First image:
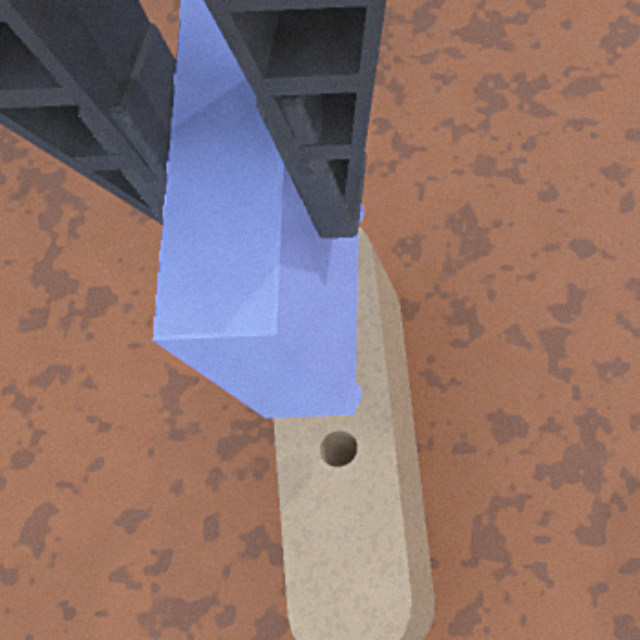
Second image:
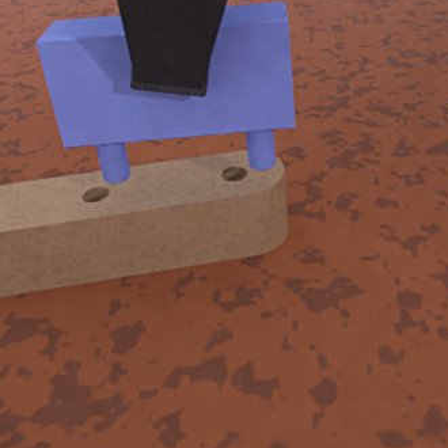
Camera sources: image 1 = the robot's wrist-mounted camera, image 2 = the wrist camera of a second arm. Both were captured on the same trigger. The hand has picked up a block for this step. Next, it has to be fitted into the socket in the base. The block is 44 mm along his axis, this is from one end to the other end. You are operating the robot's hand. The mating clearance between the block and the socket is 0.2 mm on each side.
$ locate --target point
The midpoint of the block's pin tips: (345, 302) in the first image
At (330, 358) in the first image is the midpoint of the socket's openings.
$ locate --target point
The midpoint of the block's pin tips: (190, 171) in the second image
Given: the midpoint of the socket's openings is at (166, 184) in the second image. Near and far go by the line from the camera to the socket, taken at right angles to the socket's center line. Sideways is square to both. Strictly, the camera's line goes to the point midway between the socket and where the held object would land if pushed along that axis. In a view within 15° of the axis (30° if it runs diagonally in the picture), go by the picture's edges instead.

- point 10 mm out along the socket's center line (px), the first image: (311, 336)
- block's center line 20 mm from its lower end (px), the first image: (304, 241)
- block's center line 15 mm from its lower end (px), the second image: (182, 124)
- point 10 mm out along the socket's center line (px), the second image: (160, 155)
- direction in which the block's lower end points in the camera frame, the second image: [0.07, 0.89, 0.45]
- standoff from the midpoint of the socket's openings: 7.4 mm
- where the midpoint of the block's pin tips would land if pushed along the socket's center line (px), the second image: (193, 192)
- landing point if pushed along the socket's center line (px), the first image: (357, 320)
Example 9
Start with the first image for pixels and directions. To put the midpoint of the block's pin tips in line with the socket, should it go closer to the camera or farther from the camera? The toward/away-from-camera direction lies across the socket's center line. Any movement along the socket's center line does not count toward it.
closer
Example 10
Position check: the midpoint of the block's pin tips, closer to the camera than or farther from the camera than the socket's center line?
farther
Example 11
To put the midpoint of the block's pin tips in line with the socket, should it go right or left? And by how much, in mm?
9.6 mm left
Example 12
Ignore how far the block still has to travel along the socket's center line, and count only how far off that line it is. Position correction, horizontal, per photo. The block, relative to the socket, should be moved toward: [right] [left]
Left
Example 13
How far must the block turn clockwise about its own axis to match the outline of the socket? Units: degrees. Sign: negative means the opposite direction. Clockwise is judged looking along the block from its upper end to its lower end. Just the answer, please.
-6
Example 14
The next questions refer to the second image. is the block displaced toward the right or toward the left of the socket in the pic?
toward the right
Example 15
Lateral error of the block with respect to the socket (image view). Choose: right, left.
Right
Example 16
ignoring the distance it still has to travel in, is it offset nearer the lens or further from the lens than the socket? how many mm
nearer the lens, 7.2 mm
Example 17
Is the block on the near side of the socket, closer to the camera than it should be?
Yes
